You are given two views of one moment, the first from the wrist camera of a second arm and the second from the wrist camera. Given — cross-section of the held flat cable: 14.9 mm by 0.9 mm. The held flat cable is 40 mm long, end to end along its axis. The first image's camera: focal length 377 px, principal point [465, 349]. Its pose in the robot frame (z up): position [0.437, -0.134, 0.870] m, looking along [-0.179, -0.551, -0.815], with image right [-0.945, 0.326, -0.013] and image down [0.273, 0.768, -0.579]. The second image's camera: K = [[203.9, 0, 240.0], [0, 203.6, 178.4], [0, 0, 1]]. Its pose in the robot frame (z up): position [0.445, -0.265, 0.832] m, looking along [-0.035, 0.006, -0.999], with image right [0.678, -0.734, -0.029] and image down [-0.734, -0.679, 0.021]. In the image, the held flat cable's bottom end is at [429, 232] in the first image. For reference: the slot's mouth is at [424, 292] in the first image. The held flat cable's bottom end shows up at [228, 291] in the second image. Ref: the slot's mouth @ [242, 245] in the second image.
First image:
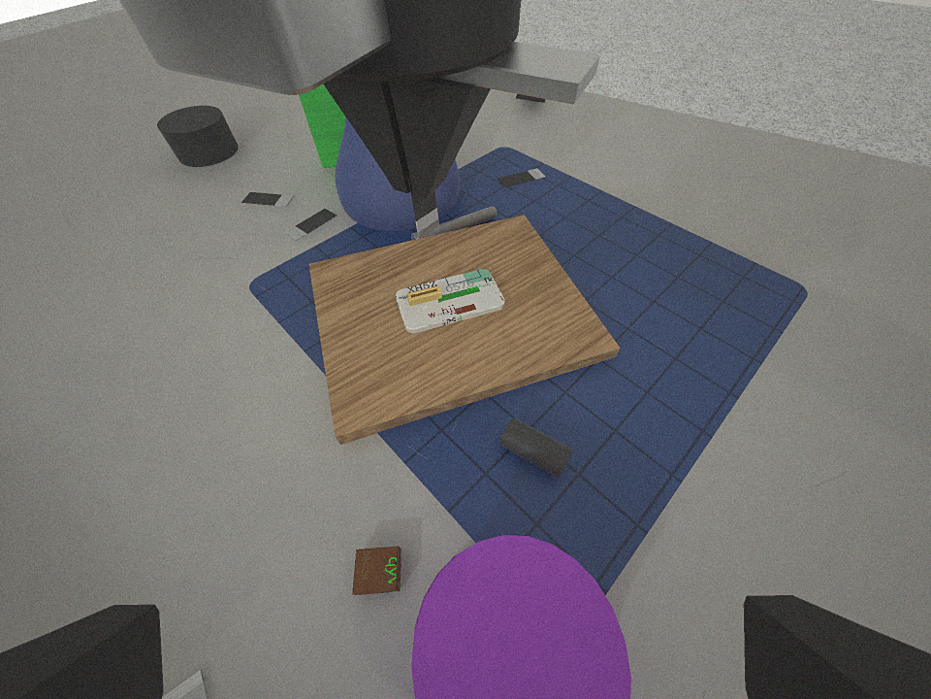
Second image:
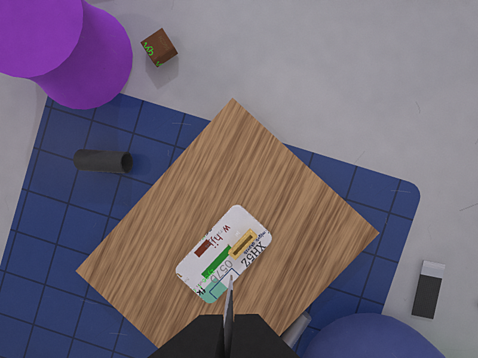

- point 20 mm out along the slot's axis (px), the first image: [420, 267]
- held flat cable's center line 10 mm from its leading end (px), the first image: [426, 214]
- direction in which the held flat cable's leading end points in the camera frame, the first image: [0.06, 0.65, 0.76]
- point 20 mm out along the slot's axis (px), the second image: [242, 258]
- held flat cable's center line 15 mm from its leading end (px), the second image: [228, 319]
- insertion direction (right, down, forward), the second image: [0.03, -0.02, 1.00]
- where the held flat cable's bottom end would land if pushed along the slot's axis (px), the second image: [234, 252]
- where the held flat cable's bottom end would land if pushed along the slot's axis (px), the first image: [435, 290]

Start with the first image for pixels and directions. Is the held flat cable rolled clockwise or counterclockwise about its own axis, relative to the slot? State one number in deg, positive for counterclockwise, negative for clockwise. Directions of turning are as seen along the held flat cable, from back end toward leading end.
33

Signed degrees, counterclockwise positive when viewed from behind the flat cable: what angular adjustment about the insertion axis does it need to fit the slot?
-33

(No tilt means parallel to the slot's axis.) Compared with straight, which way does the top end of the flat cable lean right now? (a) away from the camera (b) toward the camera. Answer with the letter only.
a

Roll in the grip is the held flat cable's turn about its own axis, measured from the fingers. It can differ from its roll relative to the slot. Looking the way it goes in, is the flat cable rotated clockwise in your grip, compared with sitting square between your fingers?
Yes

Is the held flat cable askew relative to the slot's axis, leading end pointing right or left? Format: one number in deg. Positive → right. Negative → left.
2

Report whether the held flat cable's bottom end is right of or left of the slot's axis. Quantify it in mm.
right, 7.0 mm

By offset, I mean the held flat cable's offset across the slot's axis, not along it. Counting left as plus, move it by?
7.0 mm

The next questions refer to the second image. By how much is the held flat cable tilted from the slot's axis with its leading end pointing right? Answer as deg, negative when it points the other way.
-5
